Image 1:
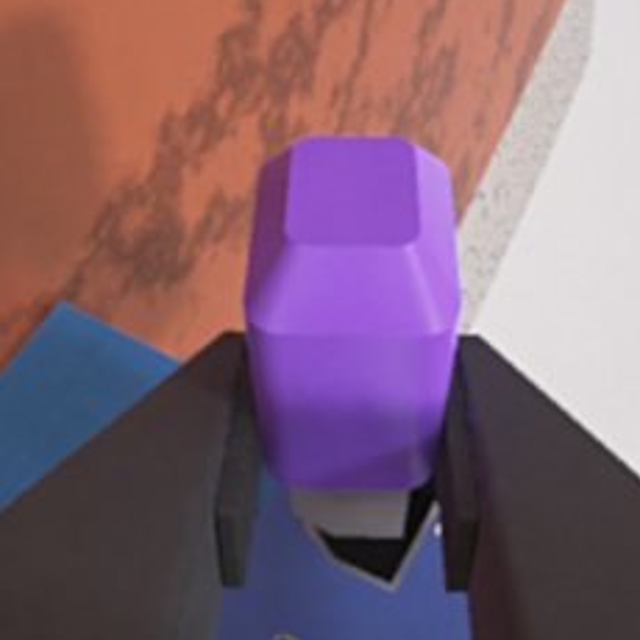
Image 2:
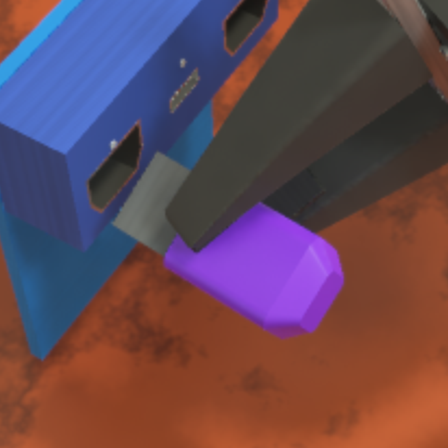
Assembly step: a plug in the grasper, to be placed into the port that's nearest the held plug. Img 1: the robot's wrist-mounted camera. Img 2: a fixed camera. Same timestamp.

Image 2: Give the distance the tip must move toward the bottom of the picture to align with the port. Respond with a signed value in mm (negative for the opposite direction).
-2
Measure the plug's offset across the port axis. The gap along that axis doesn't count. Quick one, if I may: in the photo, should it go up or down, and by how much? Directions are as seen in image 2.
Up, 2 mm
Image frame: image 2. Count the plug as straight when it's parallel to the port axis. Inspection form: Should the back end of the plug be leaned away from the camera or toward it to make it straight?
The back end should be leaned 5° away from the camera.
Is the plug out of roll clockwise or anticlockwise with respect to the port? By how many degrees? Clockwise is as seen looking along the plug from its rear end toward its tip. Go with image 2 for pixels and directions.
27 deg anticlockwise
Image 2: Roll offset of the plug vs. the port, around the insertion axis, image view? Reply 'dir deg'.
ccw 27
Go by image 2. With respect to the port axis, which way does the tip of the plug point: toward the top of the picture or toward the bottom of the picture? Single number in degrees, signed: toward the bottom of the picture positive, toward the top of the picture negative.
-4
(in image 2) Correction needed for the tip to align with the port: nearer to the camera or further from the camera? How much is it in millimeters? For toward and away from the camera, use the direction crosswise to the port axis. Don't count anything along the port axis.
4 mm nearer
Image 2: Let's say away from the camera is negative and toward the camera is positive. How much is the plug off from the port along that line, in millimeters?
-4 mm
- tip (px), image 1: [348, 469]
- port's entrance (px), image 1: [378, 502]
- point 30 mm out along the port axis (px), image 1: [367, 408]
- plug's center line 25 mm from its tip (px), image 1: [350, 367]
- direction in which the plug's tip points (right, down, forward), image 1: [0.04, 0.75, 0.66]
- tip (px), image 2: [145, 195]
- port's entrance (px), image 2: [116, 171]
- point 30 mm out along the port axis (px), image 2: [220, 222]
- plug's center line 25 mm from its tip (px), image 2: [225, 243]
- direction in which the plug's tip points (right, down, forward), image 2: [-0.77, -0.47, 0.42]
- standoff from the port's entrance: 8 mm
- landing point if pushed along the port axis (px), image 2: [118, 181]
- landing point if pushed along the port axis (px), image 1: [352, 491]
